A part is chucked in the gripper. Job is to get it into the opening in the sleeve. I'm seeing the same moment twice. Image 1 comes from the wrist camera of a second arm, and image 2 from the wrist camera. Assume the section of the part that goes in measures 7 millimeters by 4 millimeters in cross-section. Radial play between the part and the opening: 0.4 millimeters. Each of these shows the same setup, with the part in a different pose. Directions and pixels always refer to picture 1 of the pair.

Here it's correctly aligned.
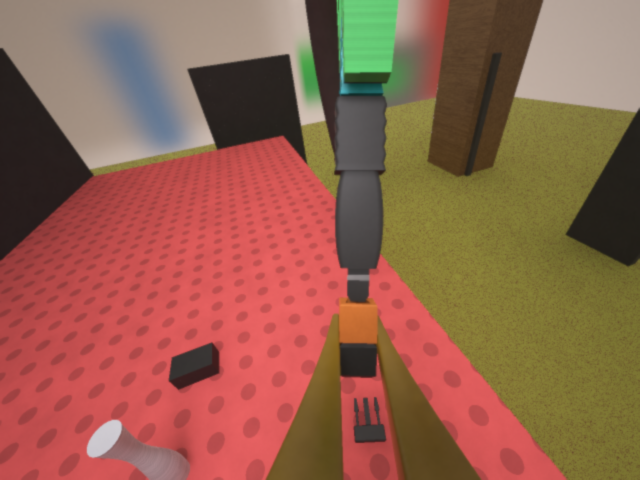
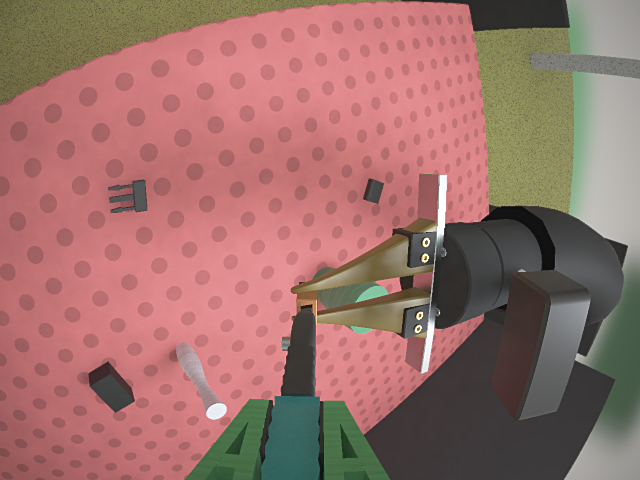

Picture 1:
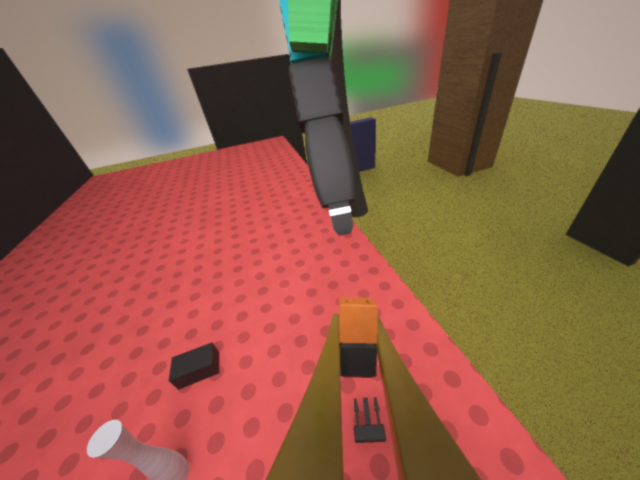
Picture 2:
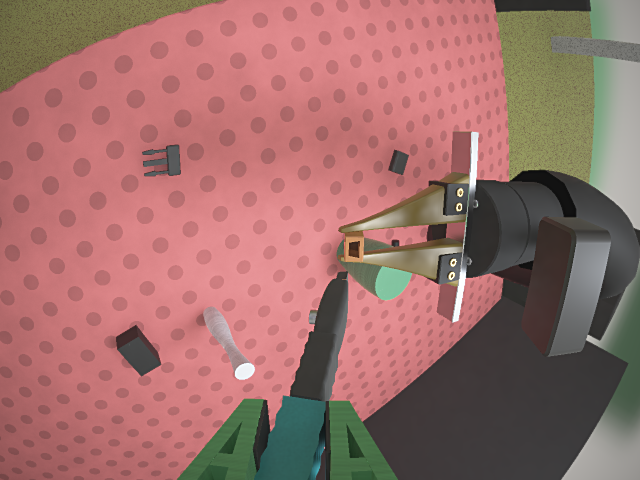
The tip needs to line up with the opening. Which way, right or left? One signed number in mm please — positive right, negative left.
4.5

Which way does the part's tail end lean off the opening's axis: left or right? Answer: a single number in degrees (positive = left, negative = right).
13

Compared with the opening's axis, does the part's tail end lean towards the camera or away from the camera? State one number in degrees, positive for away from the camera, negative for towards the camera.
8

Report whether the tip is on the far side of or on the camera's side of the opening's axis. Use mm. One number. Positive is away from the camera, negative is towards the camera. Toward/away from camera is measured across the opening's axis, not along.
4.6

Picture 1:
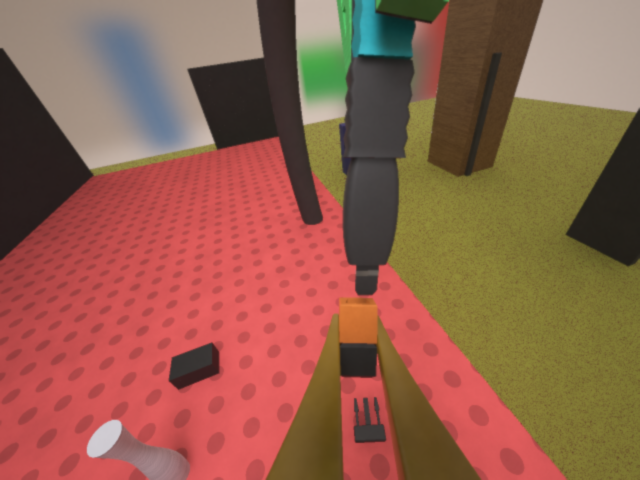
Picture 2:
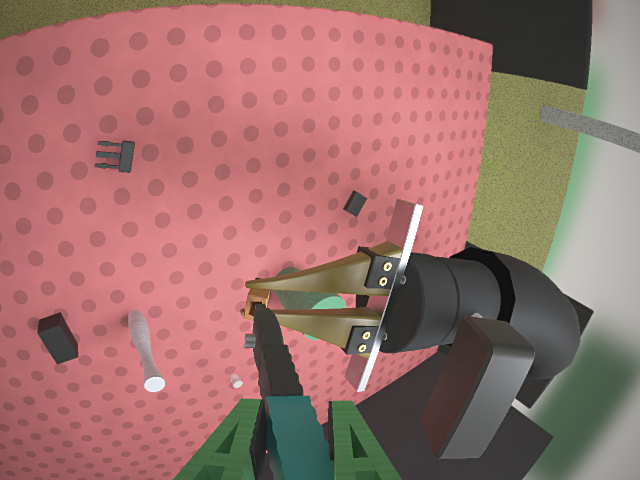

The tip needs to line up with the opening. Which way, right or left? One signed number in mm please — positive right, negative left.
-2.2

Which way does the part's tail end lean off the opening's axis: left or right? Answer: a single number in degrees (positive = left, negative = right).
-2

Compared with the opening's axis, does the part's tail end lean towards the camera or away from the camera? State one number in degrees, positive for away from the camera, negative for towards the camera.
-14

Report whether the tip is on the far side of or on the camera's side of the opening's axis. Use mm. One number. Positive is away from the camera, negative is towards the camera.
-1.6

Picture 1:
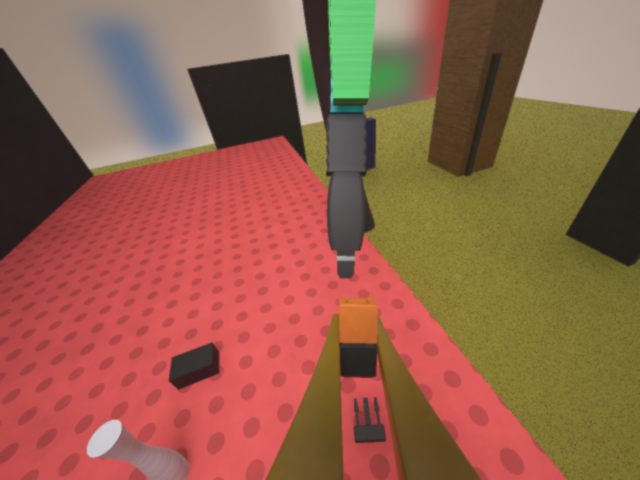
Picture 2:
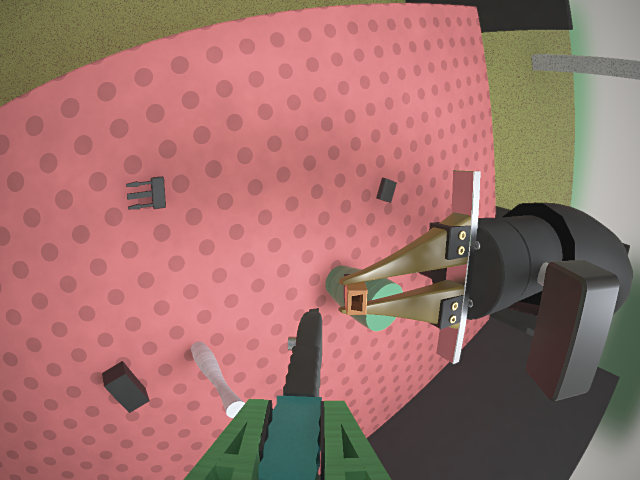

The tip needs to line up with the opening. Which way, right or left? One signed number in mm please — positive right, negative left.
4.4

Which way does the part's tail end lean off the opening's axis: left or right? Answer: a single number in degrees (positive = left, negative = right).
0

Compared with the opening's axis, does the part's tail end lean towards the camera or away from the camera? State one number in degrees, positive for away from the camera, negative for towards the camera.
2

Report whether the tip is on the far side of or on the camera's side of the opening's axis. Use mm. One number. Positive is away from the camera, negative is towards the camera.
17.8
